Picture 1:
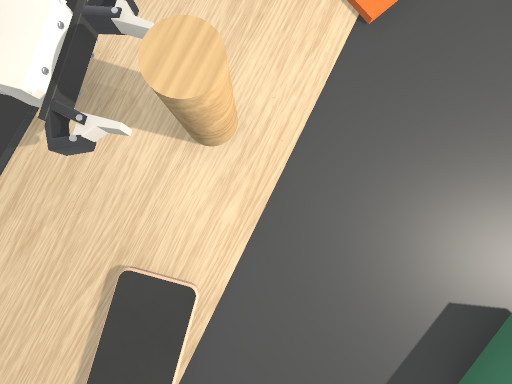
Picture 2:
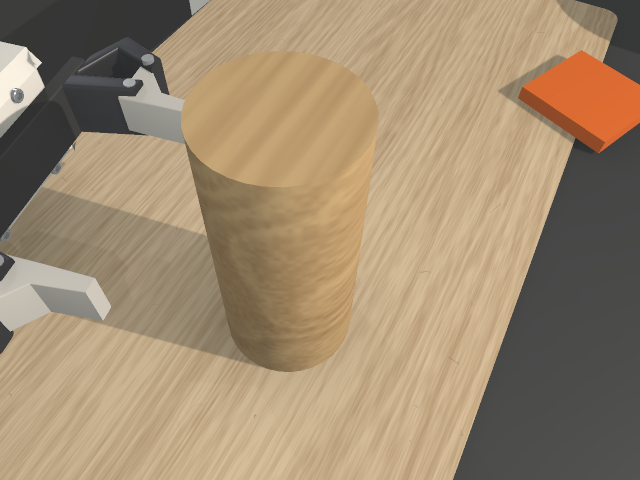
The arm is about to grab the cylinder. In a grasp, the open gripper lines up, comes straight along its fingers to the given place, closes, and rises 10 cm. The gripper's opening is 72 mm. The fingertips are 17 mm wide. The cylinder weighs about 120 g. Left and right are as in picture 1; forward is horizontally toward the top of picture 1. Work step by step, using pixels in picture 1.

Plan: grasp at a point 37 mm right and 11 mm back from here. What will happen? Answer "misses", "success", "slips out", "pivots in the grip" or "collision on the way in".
Open fingertips: [177, 141] and [204, 50]
Their height above the table: 54 mm
Way in: clear.
The fingers overlap it by 17 mm from their tips.
Width at the pads: 46 mm
Once gripped, the pads press on it about 15° from head-on.
Weight: about 120 g
Center of mass: [200, 96]
The pads can hold that.
Answer: success
